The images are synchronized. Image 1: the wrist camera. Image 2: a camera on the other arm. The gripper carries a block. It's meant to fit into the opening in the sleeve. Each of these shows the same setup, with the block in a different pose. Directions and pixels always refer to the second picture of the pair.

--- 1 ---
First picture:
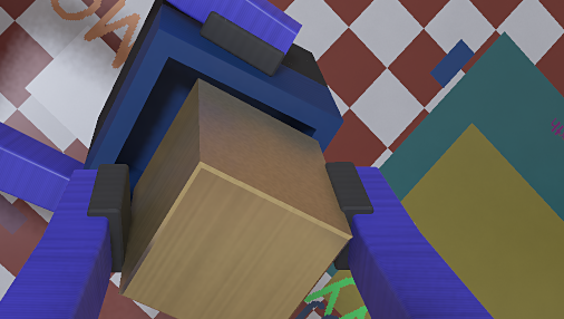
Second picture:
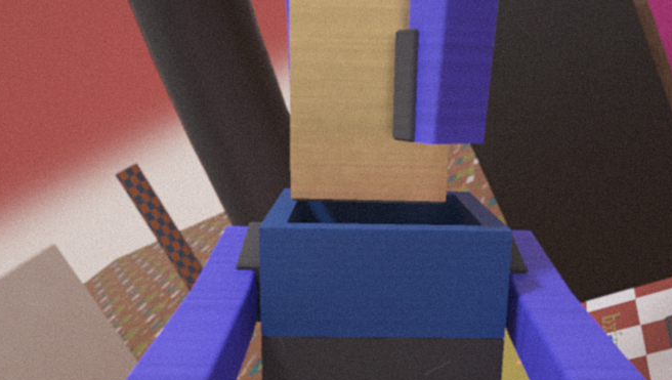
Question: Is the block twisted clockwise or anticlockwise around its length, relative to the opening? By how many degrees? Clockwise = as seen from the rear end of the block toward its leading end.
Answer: Clockwise, 2°
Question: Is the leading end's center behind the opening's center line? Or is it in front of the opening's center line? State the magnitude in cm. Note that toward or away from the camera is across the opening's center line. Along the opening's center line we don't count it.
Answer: Behind, 0.34 cm
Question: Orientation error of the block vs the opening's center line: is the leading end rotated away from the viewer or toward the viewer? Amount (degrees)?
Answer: 0°

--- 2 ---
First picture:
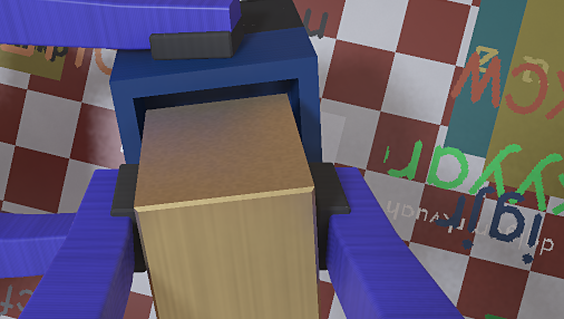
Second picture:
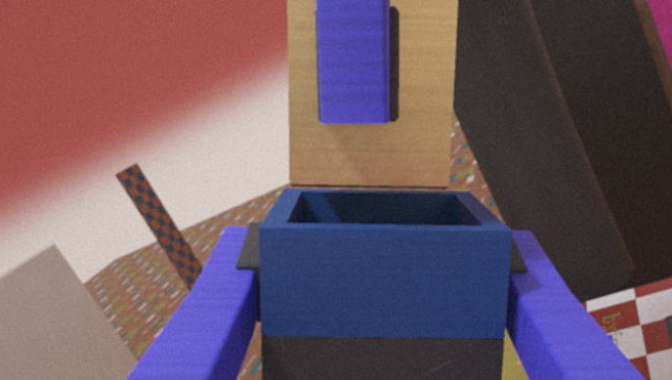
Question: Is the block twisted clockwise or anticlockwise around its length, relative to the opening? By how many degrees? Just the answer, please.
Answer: 0°
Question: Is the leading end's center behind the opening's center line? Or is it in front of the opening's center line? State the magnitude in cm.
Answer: In front, 0.02 cm
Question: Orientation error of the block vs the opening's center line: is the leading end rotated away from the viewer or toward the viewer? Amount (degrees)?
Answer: 0°

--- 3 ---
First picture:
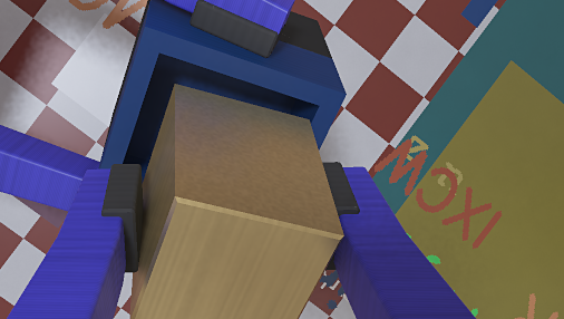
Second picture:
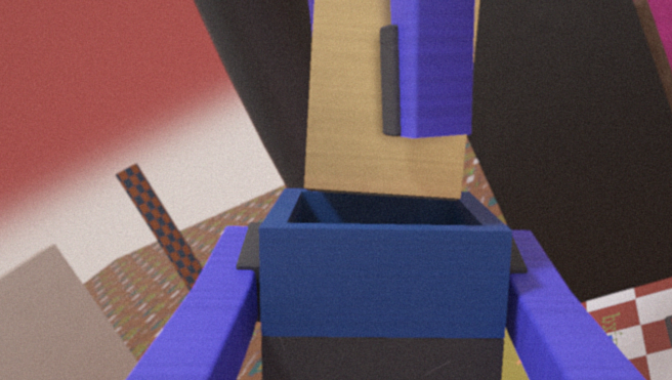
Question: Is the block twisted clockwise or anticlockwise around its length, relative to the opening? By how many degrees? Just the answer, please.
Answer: Anticlockwise, 2°
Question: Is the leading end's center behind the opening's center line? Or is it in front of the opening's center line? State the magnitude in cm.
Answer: Behind, 0.18 cm
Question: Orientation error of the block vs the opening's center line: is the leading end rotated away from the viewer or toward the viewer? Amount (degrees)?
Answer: Toward, 3°
